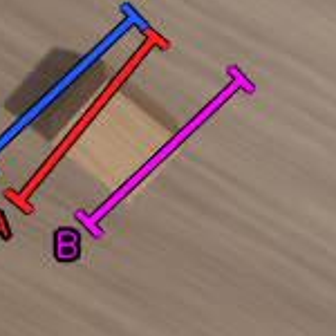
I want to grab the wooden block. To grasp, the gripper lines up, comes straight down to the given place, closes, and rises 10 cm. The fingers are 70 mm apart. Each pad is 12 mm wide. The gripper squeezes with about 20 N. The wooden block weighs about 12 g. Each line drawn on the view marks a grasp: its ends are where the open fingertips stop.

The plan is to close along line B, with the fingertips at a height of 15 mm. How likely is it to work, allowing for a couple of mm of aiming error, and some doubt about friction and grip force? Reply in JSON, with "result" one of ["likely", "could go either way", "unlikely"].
{"result": "likely"}
